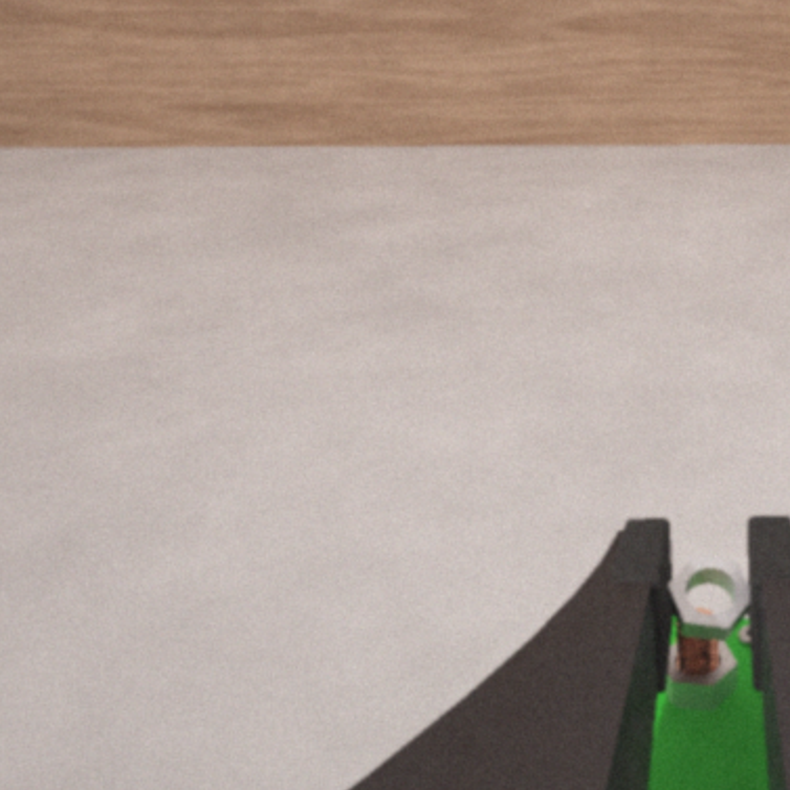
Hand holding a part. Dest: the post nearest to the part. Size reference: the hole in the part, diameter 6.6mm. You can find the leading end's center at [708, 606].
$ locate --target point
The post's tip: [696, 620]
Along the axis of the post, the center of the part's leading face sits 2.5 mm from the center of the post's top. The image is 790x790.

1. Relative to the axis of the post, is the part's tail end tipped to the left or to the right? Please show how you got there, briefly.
Leading end at [708, 606]
10 mm back along its center line: [713, 574]
If it were straight, that would be at [706, 544]
The difference has a component of 6.0 px to the right
At about 7.98 px/mm, that's 6.0 / 7.98 = 0.8 mm
Its tail end leans asin(0.8 / 10) = 5° that way, so its leading end points to the left
Answer: right
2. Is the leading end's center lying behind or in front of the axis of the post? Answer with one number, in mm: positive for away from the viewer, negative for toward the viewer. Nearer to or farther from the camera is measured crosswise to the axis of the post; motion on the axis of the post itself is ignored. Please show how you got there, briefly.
Leading end at [708, 606], post at [696, 620]
Gap along the axis ≈ 2.5 mm
Pushed straight on, it lands at [708, 620]
Its miss has a component of 0.8 px toward the viewer
Scale that way ≈ 4.78 px/mm
Offset = 0.8 / 4.78 = 0.2 mm
Answer: -0.2
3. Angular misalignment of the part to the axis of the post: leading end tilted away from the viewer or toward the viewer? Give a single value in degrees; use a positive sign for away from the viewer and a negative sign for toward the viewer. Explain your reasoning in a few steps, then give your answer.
If it were straight, the part would be seen about 51° from end-on
It's seen about 24° from end-on
Its tail end leans 51 - 24 = 27° toward the viewer, so its leading end points away from the viewer
Answer: 27
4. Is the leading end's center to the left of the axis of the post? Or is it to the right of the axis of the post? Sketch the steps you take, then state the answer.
Leading end at [708, 606], post at [696, 620]
Gap along the axis ≈ 2.5 mm
Pushed straight on, it lands at [708, 620]
Its miss has a component of 12.3 px to the right
Scale that way ≈ 7.38 px/mm
Offset = 12.3 / 7.38 = 1.7 mm
Answer: right
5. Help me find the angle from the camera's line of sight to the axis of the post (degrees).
50 degrees
